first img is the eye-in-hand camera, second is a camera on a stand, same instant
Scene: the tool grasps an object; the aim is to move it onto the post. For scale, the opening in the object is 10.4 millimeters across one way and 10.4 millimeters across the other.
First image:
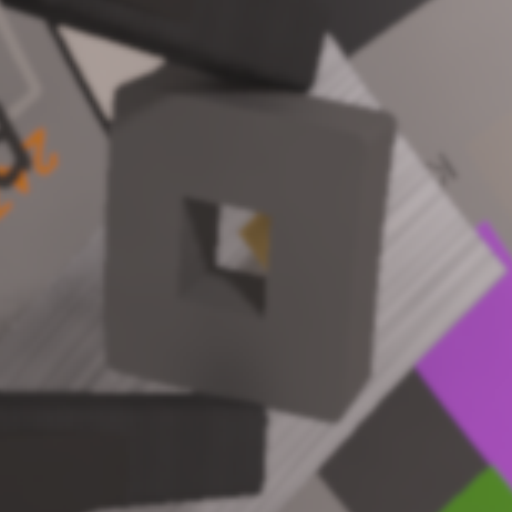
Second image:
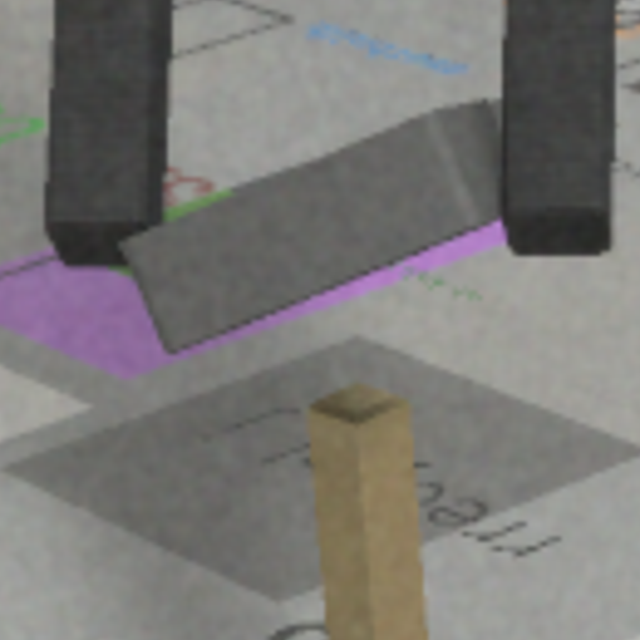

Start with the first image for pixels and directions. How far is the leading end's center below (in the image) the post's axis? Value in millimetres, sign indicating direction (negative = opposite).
-1

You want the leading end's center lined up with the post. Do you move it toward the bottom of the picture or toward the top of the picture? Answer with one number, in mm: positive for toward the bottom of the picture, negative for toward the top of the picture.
1

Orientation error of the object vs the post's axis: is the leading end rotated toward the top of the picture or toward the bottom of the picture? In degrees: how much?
17 deg up

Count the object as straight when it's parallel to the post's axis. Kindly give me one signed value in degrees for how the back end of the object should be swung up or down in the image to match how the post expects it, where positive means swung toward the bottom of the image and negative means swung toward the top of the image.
-17°

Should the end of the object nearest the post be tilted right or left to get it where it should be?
left
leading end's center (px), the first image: [261, 226]
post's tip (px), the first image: [272, 234]
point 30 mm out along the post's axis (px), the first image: [256, 228]
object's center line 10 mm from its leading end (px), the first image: [224, 257]
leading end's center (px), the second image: [354, 280]
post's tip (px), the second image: [357, 397]
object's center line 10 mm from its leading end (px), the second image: [310, 172]
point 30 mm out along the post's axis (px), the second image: [329, 68]
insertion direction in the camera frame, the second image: [0.07, 0.88, 0.46]
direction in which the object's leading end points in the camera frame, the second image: [0.38, 0.92, 0.12]
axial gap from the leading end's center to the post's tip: 11 mm
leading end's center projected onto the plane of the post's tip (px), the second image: [363, 393]
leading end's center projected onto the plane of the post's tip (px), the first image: [266, 229]

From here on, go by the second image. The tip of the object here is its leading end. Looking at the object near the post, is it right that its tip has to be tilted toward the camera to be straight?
No

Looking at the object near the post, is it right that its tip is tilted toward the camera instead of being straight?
Yes

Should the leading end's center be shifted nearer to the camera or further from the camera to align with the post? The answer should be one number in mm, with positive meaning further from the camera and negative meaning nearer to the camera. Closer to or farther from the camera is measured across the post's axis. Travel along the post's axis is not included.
-1

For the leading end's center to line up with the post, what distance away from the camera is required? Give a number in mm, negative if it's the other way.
-1
